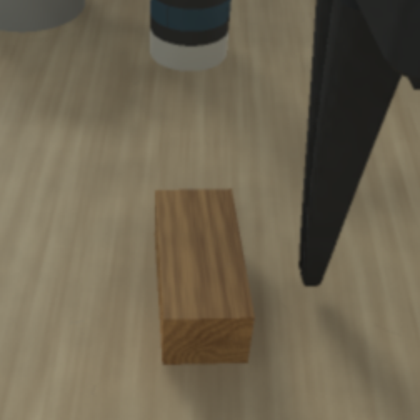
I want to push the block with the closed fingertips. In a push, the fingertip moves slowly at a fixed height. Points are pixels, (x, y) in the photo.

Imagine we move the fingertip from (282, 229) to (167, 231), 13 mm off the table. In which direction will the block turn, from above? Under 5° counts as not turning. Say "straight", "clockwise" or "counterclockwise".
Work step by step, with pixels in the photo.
In the photo, it goes mostly left.
The center of mass is at (199, 271).
The push's line passes above the center of mass.
Pushing left, above the center of mass, turns it counterclockwise.
Answer: counterclockwise
